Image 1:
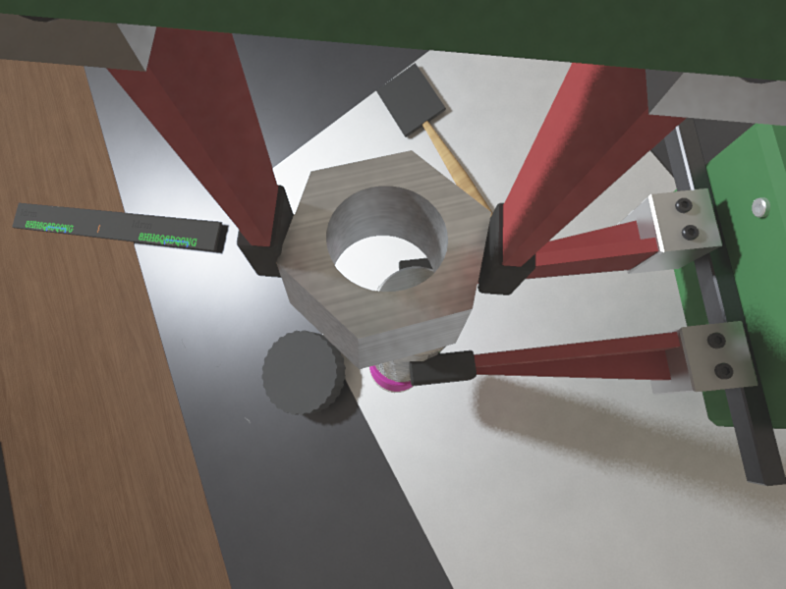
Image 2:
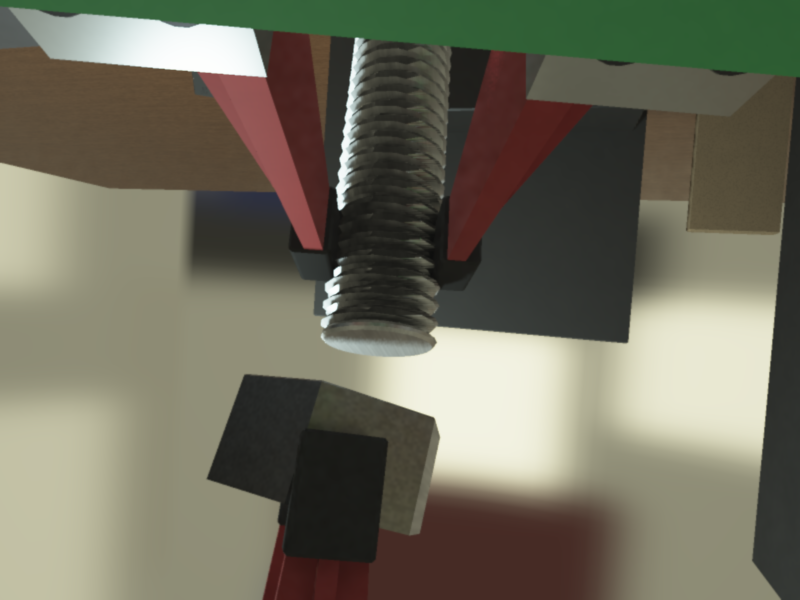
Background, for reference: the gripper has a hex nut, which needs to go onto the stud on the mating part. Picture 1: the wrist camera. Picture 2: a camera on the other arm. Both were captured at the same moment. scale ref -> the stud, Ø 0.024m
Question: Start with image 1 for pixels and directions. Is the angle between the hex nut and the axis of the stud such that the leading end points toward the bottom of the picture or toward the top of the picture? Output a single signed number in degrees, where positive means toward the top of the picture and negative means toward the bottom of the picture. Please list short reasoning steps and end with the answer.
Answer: Leading end at (383, 280)
20 mm back along its center line: (387, 237)
If it were straight, that would be at (385, 253)
The difference has a component of 17.2 px toward the top of the picture
At about 4.79 px/mm, that's 17.2 / 4.79 = 3.6 mm
Its tail end leans asin(3.6 / 20) = 10° that way, so its leading end points toward the bottom of the picture
Final answer: -10
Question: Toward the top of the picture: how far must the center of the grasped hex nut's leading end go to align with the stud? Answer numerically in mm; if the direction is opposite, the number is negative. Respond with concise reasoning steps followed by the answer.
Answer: Leading end at (383, 280), stud at (417, 309)
Gap along the axis ≈ 11.6 mm
Pushed straight on, it lands at (383, 292)
Its miss has a component of 16.3 px toward the top of the picture
Scale that way ≈ 3.83 px/mm
Offset = 16.3 / 3.83 = 4.3 mm
Final answer: -4.3
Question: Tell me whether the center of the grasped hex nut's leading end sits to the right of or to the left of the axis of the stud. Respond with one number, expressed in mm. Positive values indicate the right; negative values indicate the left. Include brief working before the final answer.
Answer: Leading end at (383, 280), stud at (417, 309)
Gap along the axis ≈ 11.6 mm
Pushed straight on, it lands at (383, 292)
Its miss has a component of 34.6 px to the left
Scale that way ≈ 3.93 px/mm
Offset = 34.6 / 3.93 = 8.8 mm
Final answer: -8.8
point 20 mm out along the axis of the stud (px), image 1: (425, 289)
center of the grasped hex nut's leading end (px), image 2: (348, 406)
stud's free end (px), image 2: (378, 344)
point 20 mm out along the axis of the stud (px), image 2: (369, 447)
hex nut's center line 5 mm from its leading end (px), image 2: (341, 430)
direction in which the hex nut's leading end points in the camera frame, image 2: [0.24, -0.90, 0.35]
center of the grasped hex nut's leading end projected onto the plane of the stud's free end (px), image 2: (353, 351)
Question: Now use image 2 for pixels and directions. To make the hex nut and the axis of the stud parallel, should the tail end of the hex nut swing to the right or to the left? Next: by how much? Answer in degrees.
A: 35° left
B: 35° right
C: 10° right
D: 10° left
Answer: C
